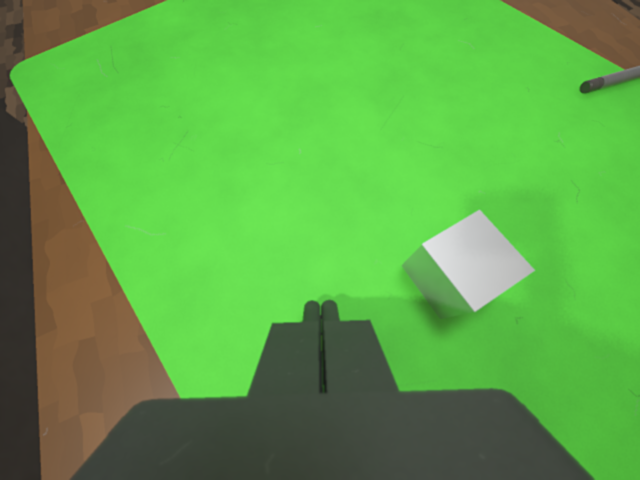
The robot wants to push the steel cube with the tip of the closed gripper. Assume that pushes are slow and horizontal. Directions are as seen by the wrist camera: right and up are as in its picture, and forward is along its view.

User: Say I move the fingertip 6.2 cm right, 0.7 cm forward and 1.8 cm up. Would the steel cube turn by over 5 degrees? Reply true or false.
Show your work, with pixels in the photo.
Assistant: The push goes from (320, 313) to (430, 278).
In the photo, it goes mostly right.
The center of mass is at (458, 267). Projected to the push's height, it's at (452, 271).
The push's line passes through the center of mass.
Pushing right, through the center of mass, slides it with almost no turn.
Answer: false

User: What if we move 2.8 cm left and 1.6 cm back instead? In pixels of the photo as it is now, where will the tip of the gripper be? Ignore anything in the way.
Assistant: (262, 322)
